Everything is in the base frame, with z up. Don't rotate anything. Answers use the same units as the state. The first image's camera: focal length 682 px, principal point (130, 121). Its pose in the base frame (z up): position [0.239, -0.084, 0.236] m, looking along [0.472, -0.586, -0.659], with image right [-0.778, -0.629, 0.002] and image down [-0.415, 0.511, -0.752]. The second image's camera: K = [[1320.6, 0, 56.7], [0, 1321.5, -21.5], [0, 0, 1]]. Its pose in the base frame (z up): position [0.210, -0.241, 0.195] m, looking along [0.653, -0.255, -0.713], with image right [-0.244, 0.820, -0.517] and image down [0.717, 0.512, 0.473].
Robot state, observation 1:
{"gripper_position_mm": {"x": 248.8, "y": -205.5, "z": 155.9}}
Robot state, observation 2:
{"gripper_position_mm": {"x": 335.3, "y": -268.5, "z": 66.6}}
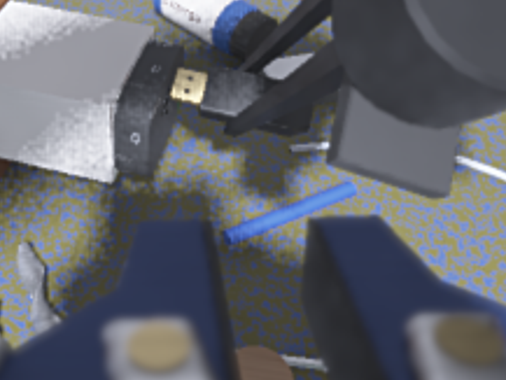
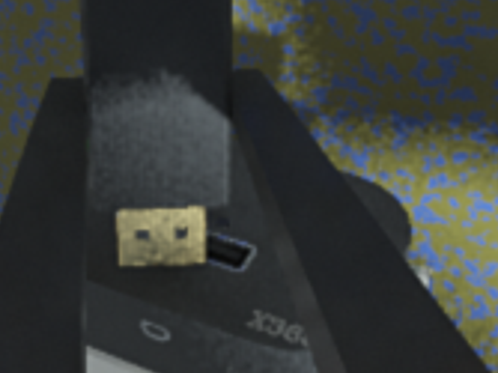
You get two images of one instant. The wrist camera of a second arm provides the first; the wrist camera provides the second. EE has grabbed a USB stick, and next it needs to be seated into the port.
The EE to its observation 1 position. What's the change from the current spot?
{"x": -86.5, "y": 63.0, "z": 89.3}
